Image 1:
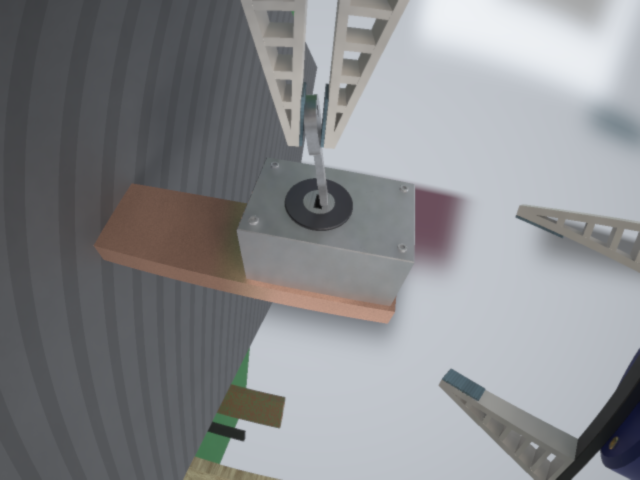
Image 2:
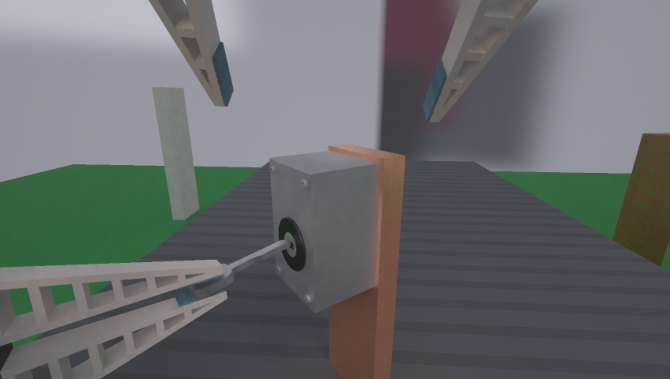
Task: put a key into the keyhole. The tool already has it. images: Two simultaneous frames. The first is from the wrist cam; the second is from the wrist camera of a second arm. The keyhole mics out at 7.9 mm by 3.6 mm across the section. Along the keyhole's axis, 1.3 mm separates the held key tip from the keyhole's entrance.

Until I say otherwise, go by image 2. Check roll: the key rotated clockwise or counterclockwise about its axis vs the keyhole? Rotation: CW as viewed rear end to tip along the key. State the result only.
counterclockwise
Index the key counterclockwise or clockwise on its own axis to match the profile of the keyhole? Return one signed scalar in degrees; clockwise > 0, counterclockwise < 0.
+8
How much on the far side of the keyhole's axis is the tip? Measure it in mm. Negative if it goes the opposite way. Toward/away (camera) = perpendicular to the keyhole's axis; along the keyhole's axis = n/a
-3
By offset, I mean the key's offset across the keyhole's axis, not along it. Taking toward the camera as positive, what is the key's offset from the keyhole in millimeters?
3 mm
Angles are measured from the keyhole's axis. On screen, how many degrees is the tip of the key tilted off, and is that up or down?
9°, up
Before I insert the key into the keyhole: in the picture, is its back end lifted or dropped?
Dropped
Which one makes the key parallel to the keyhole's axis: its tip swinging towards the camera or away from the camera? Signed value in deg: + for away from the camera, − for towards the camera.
+3
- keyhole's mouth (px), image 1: (319, 201)
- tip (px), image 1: (324, 203)
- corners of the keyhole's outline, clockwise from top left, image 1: (316, 194), (324, 195), (321, 209), (313, 207)
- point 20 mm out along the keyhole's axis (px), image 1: (322, 166)
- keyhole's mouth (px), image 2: (290, 244)
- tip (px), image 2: (289, 242)
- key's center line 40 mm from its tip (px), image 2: (210, 279)
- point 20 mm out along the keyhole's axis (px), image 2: (252, 255)
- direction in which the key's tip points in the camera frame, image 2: [0.79, -0.33, 0.52]
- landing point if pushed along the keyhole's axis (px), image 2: (291, 241)
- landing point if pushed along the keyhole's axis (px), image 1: (324, 205)
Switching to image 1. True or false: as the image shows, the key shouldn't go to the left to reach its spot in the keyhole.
False
